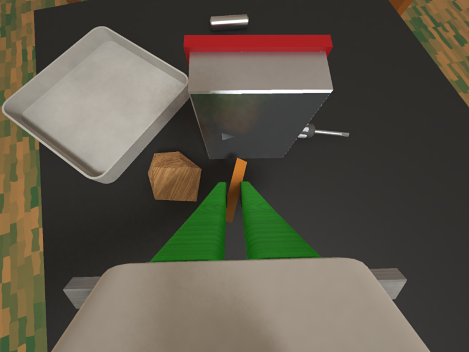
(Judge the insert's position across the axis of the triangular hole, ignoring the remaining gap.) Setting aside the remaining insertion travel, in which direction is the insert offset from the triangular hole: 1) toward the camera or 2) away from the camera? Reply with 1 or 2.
2
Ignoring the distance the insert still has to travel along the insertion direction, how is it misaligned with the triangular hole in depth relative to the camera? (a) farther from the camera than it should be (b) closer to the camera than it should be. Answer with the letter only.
a
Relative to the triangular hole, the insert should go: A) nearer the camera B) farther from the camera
A
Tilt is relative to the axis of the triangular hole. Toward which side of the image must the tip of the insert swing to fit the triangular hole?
Left
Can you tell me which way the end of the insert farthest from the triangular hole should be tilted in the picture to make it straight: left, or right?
Right
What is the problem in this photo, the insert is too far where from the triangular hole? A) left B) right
B
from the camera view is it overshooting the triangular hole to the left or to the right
to the right
